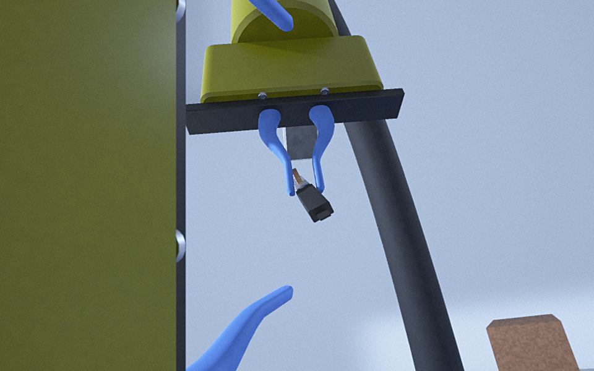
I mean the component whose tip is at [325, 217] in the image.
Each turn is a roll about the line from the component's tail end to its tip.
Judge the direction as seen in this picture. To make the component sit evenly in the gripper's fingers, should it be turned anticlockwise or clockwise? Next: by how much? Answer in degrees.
22° clockwise

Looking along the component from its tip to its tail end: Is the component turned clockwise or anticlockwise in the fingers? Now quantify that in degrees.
22° anticlockwise

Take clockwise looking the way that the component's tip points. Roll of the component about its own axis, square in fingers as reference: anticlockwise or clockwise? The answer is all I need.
Clockwise

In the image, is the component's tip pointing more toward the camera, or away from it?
Toward
